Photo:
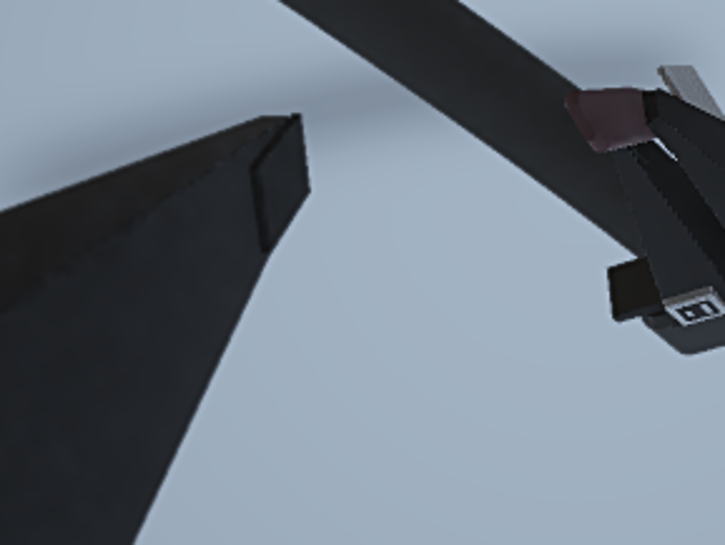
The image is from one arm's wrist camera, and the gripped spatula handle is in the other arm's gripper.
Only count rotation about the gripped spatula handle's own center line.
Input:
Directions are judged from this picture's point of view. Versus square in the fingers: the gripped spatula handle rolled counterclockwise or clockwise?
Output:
counterclockwise
